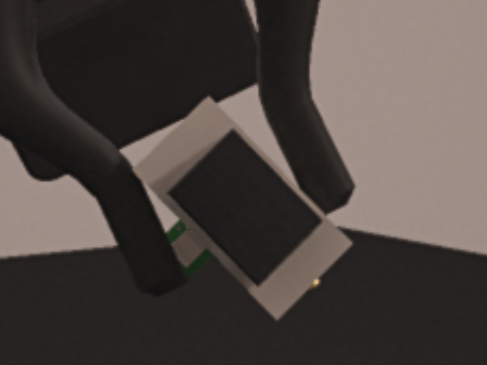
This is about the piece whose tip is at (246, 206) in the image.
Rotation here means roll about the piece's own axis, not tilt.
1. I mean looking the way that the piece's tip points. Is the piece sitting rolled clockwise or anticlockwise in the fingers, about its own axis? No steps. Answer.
clockwise
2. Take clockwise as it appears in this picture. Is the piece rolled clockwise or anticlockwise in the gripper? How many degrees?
anticlockwise, 19 degrees
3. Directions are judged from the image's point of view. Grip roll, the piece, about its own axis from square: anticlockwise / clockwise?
anticlockwise
